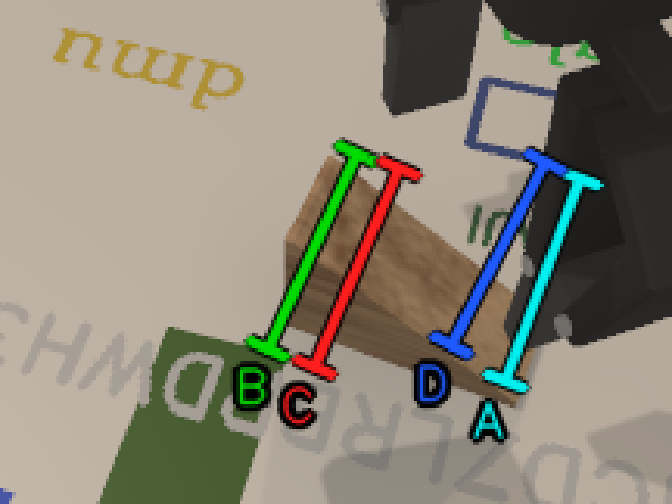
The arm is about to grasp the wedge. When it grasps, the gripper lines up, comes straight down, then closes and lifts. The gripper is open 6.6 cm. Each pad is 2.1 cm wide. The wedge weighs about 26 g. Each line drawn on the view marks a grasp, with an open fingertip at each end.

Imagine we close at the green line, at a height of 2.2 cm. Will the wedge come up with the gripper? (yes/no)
yes
